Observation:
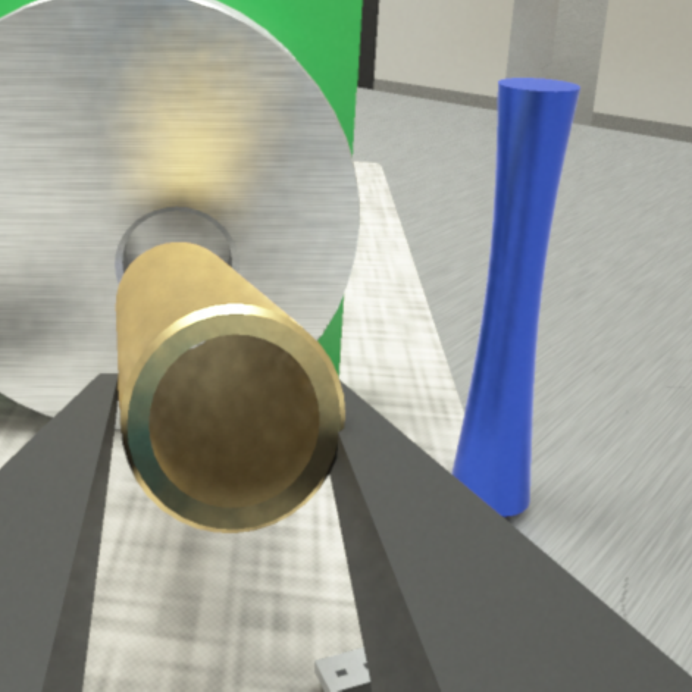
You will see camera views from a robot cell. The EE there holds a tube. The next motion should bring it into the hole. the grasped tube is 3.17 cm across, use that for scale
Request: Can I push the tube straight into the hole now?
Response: Not yet. Swing the tube's rear end 5 degrees to the left and 16 degrees away from the viewer, pivoting on its tip. Move the tube 0.7 mm to the left and 1.0 mm away from the viewer. Then slide it straight in.
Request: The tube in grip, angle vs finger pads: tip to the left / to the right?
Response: Left
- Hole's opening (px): [177, 265]
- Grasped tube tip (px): [177, 304]
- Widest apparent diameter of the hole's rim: 111 px
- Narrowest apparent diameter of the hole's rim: 102 px
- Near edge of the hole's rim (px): [179, 213]
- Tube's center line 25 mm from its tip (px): [187, 323]
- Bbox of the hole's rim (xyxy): [122, 213, 232, 315]
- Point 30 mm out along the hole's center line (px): [174, 313]
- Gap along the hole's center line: 26.9 mm
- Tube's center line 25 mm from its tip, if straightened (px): [175, 353]
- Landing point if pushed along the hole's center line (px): [179, 262]
